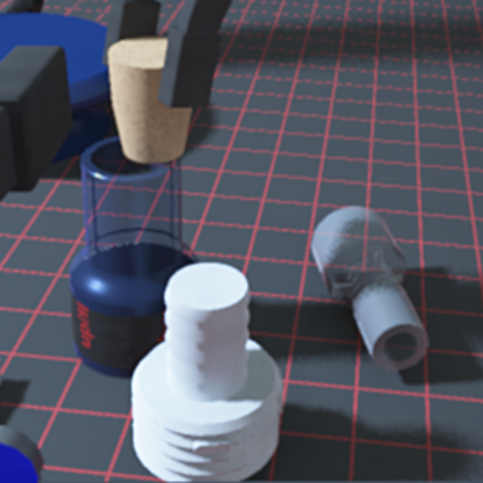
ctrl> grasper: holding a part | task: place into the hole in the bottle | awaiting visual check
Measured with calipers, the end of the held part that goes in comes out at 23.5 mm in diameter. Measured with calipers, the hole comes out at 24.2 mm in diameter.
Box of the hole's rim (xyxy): [90, 138, 171, 175]
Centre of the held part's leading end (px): [154, 149]
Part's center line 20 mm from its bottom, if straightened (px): [152, 88]
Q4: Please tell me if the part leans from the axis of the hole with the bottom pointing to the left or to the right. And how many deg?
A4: 0°
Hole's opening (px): [131, 156]
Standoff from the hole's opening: 1.4 mm
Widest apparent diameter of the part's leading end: 60 px
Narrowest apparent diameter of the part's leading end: 27 px
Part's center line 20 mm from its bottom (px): [152, 88]
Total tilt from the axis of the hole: 0°
